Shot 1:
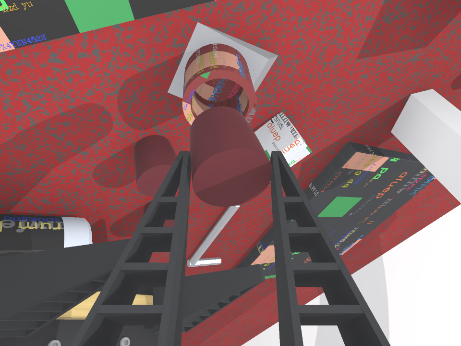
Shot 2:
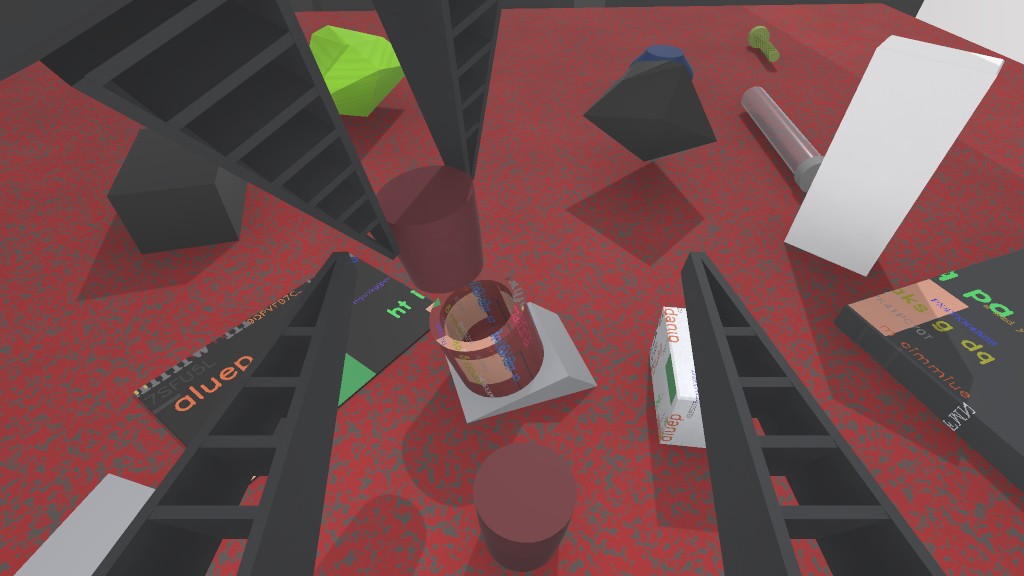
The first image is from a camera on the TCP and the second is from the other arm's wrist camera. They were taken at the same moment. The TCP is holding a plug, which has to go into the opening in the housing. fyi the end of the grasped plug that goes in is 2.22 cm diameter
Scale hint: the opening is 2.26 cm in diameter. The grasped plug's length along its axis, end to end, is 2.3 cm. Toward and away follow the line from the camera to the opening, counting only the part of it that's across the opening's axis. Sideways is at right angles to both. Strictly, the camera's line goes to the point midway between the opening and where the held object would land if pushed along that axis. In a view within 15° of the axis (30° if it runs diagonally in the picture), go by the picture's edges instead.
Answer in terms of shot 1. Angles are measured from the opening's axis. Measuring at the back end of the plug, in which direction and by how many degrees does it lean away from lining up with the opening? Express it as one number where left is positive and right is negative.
-7°
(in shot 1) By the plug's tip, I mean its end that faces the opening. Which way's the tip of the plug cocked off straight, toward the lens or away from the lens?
Toward
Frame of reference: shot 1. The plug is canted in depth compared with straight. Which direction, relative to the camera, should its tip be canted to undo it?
Away from the camera
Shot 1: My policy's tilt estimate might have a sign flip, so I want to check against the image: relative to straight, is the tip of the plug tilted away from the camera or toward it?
The tip is tilted toward the camera.
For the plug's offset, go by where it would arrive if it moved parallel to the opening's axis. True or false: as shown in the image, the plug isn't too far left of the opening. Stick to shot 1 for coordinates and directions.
False
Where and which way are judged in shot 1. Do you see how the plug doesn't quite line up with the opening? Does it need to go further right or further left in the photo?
It needs to go further right.
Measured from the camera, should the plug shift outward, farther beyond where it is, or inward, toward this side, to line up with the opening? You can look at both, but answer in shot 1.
Outward
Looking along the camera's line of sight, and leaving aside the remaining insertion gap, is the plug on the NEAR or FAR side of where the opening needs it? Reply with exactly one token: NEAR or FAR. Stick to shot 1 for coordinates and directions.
NEAR
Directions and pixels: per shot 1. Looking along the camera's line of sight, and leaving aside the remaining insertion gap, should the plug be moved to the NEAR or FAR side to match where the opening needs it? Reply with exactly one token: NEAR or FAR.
FAR
